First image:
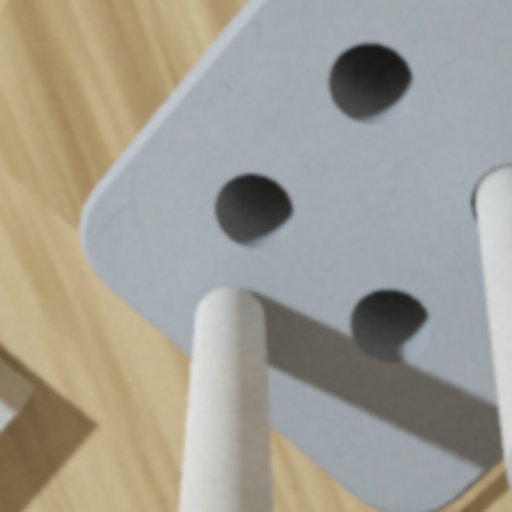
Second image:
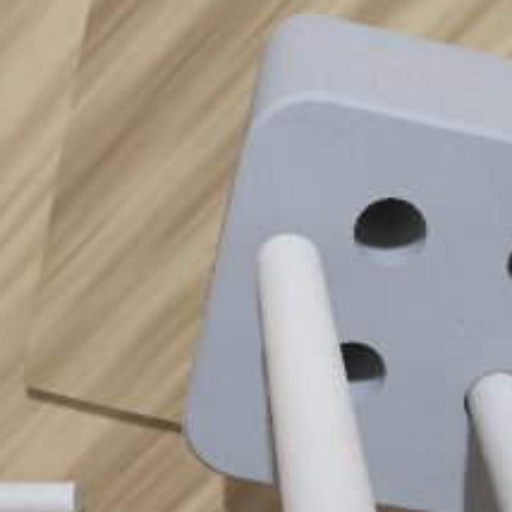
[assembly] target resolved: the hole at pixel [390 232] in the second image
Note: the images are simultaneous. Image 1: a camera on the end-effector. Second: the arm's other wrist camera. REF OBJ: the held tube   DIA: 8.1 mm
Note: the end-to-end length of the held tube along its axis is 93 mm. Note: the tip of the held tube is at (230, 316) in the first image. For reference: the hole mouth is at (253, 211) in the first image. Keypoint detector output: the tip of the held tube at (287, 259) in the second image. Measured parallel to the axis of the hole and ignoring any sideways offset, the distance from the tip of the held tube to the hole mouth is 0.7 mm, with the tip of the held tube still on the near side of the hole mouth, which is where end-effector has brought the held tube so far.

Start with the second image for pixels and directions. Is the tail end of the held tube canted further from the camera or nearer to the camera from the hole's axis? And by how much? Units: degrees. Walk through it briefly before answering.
Tip at (287, 259)
30 mm back along its center line: (310, 398)
If it were straight, that would be at (284, 365)
The difference has a component of 36.4 px further from the camera
At about 8.71 px/mm, that's 36.4 / 8.71 = 4.2 mm
Its tail end leans asin(4.2 / 30) = 8° that way, so its tip points nearer to the camera
=> further, 8°

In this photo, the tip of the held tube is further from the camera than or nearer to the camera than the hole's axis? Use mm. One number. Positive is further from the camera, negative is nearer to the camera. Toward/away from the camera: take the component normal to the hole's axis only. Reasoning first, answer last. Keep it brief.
The second image: tip at (287, 259), hole at (390, 232)
The first image: tip at (230, 316), hole at (253, 211)
Let g be the gap along the axis, d the offset away from the second image's camera, and s the offset to the right in the second image
s ≈ -13.1 mm
In the second image it looks 0.3 mm out along the axis: 0.34 g + 0.93 d + 0.13 s = 0.3
In the first image it looks 12.4 mm out along the axis: 0.38 g - 0.01 d - 0.92 s = 12.4
Solving: g = 1.0 mm, d = 1.8 mm
=> 1.8
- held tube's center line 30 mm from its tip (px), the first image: (227, 457)
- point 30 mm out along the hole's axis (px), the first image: (206, 330)
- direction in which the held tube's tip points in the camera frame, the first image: [0.07, -0.20, 0.98]
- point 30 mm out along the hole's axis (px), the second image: (414, 332)
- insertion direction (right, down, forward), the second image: [0.00, -0.17, 0.98]
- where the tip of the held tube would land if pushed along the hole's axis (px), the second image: (287, 257)
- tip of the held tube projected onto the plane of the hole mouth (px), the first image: (231, 313)
